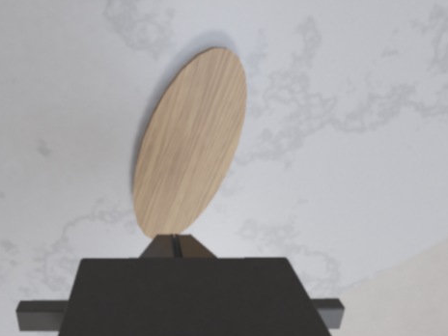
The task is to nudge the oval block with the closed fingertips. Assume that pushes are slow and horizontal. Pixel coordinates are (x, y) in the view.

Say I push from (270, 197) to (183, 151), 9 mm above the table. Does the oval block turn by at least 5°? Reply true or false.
false
